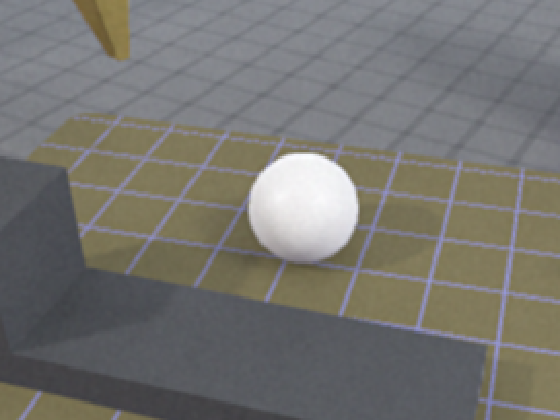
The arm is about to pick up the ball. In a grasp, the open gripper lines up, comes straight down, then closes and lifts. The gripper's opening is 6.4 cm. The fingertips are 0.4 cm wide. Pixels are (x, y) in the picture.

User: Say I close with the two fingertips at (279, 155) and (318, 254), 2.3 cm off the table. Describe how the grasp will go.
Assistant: It's held firmly, and lifts cleanly.
